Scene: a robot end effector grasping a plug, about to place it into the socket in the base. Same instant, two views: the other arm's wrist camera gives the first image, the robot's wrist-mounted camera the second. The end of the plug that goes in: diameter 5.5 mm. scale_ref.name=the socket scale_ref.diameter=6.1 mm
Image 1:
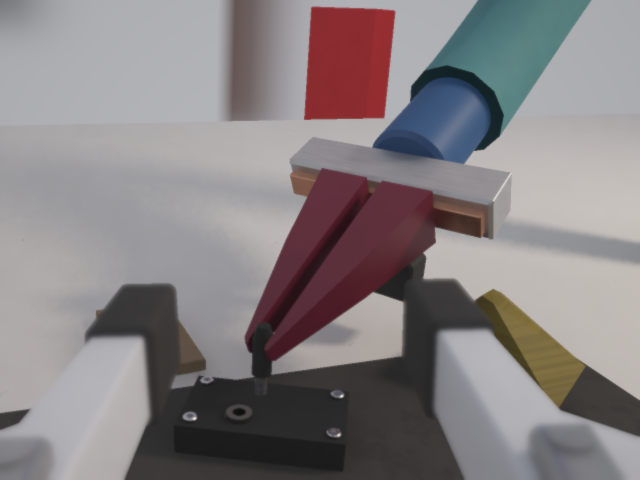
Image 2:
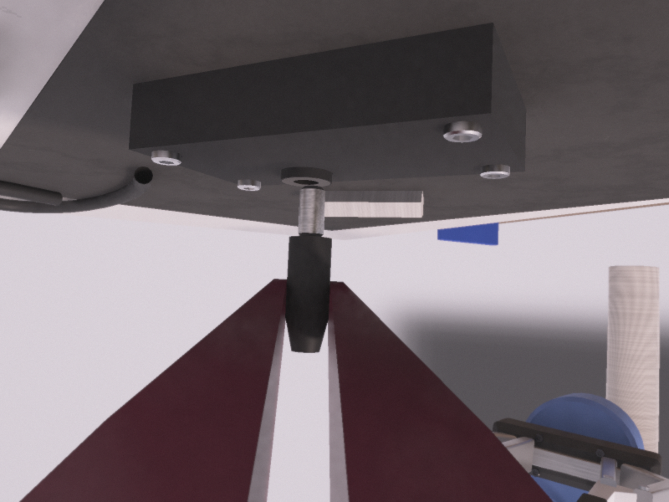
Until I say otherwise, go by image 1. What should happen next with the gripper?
Move the plug 0.93 cm left and 0.94 cm to the near side. Then push it straight in.
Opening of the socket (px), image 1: (239, 412)
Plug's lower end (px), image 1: (260, 394)
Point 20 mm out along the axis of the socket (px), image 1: (240, 372)
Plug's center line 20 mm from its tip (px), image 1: (262, 355)
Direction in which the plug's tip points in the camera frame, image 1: [-0.07, 0.94, 0.33]
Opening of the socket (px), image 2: (306, 182)
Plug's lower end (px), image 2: (312, 187)
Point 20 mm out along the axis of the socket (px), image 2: (302, 265)
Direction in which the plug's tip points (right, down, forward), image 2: [0.04, -1.00, 0.07]
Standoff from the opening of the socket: 0.35 cm
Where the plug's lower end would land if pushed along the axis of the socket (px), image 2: (313, 170)
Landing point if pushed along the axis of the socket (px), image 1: (260, 400)

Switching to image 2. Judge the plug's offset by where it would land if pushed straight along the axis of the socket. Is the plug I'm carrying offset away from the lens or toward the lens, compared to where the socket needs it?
It's offset toward the lens.

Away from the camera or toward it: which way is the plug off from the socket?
toward
